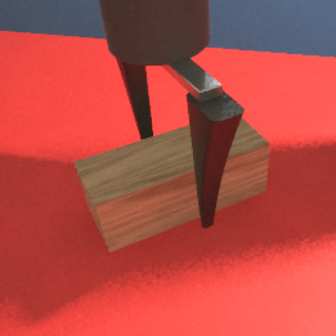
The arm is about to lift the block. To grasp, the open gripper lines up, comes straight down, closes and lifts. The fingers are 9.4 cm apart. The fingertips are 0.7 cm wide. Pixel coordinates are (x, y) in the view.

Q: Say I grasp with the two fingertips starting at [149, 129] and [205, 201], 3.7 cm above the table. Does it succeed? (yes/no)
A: yes
